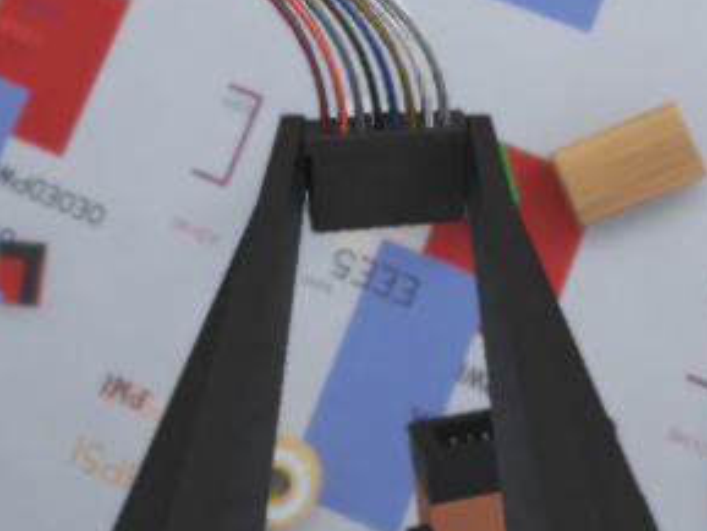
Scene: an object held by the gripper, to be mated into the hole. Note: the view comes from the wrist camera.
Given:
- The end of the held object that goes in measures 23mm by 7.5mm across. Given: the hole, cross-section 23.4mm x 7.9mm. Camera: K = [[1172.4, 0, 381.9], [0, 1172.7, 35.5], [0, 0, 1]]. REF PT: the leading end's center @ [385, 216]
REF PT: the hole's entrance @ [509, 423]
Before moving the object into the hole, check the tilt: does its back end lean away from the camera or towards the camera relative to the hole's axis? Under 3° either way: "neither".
Towards

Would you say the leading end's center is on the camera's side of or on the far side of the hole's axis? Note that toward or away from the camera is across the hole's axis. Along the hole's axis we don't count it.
Camera's side

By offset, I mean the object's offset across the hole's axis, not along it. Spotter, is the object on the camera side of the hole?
Yes

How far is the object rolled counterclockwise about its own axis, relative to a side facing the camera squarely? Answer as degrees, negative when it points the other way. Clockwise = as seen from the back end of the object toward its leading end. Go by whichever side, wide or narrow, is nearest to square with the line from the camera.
+9

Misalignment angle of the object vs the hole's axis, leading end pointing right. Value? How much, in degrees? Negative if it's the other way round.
-6

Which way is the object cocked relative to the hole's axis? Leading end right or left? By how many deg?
Left, 6°

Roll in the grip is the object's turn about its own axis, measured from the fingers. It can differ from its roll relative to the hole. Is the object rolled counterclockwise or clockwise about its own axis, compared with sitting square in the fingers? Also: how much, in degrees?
Counterclockwise, 9°

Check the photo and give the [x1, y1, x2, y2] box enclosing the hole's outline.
[430, 400, 589, 448]

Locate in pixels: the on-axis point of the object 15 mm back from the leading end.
[385, 125]

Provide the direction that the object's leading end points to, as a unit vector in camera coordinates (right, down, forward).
[0.00, 0.94, 0.34]

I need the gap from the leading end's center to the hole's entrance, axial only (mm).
35.3 mm

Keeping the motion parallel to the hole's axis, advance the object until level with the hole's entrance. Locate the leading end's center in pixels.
[411, 442]

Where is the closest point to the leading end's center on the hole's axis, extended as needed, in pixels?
[485, 201]

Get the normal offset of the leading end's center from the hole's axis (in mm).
15.6 mm
